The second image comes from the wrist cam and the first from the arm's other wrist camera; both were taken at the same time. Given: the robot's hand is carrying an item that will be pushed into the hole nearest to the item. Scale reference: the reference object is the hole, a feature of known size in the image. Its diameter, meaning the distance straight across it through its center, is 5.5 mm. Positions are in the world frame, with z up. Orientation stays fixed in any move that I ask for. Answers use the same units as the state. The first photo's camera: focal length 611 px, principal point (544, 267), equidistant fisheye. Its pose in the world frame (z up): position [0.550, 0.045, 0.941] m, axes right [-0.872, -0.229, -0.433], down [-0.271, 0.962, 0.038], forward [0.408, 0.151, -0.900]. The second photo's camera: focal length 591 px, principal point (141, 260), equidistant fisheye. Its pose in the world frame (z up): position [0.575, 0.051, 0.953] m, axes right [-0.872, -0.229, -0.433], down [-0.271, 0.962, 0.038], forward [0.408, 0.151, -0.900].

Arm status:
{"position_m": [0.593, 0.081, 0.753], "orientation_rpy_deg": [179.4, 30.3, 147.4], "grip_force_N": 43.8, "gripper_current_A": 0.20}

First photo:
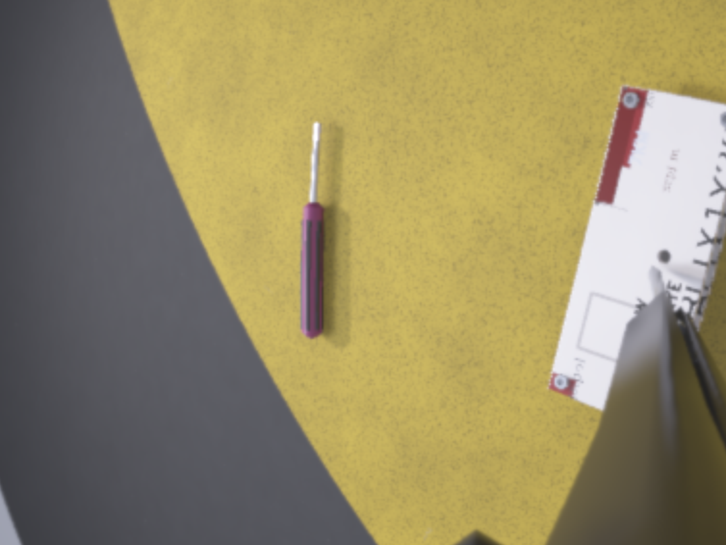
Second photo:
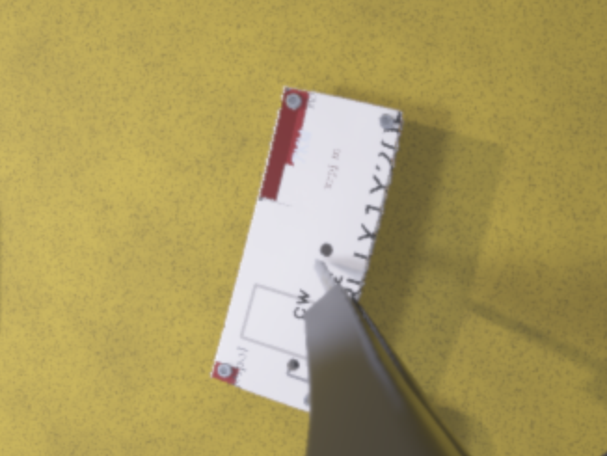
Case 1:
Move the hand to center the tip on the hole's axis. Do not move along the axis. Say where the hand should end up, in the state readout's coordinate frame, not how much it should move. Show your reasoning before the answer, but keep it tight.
Now at [0.593, 0.081, 0.753]
Move by [-0.003, -0.004, 0.000]
x: 0.593 - 0.003 = 0.590
y: 0.081 - 0.004 = 0.077
z: 0.753 + 0.000 = 0.753
=> [0.590, 0.077, 0.753]
